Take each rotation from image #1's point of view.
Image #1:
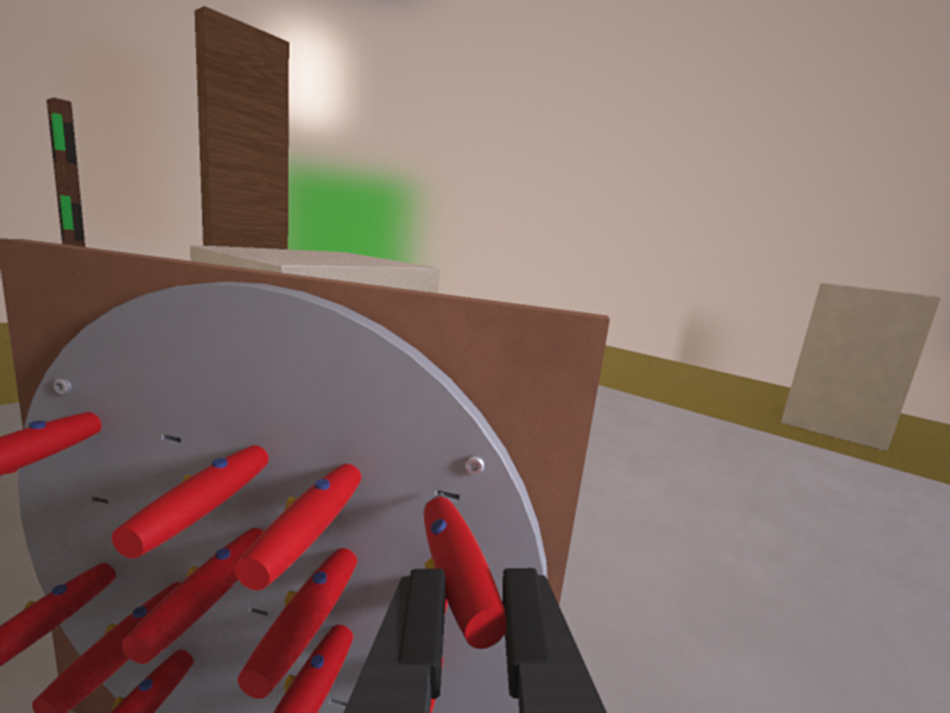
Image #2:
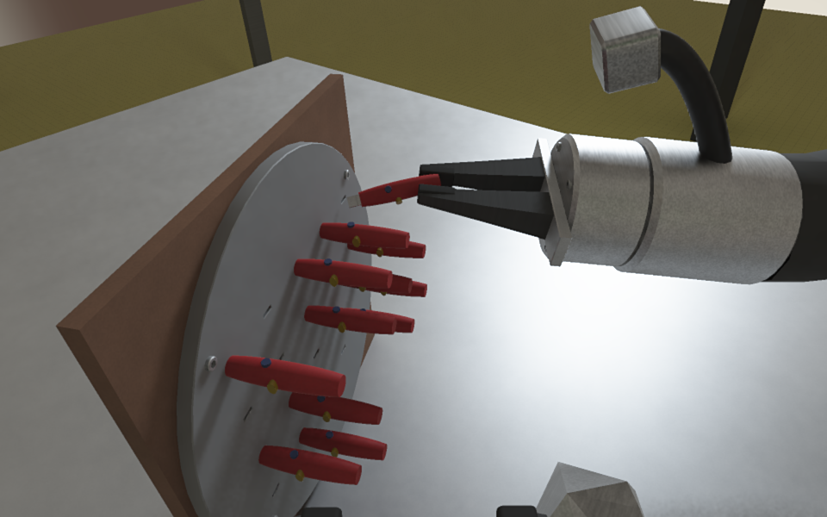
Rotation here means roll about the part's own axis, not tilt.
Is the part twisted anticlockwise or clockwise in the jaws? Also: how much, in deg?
Anticlockwise, 33°
